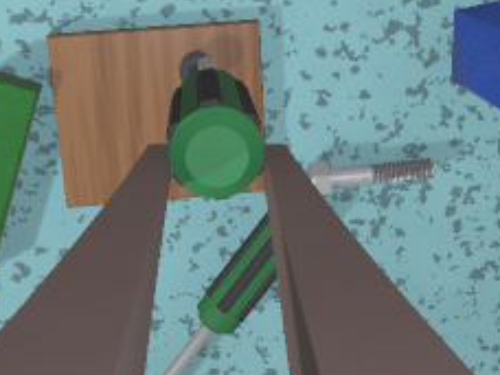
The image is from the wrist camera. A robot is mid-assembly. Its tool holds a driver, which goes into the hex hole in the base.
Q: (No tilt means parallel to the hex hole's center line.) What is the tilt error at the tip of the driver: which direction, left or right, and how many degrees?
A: Right, 2.6°

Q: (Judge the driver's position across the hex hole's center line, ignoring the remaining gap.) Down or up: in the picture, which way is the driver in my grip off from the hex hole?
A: up

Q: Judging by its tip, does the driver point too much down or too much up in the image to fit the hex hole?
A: down

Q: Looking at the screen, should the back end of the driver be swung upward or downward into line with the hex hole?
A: downward

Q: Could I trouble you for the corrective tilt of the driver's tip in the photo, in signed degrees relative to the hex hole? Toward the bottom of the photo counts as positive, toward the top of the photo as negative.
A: -3.6°

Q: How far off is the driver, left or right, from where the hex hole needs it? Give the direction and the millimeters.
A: 2 mm right
